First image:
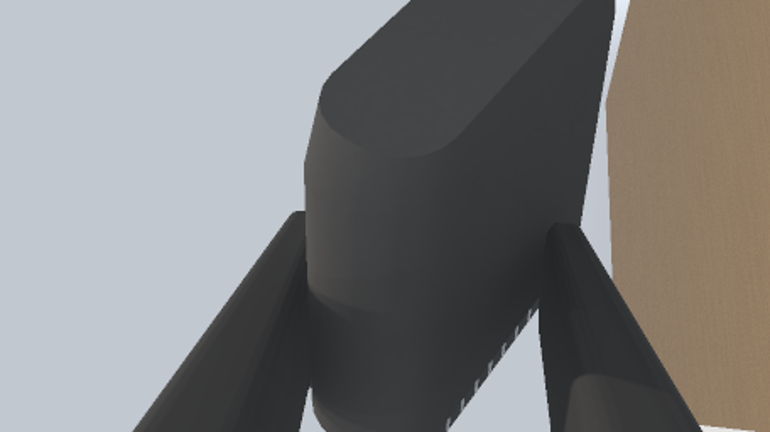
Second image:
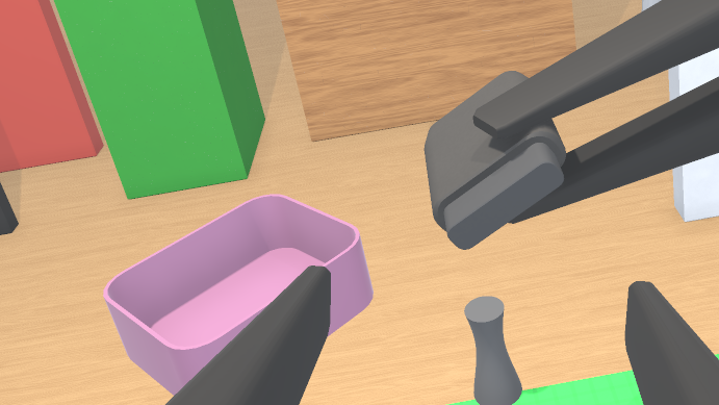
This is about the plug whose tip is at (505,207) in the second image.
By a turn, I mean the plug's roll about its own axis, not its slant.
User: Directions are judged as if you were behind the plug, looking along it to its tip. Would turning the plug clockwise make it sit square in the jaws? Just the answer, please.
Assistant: No
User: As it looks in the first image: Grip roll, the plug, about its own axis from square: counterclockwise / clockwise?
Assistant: Clockwise
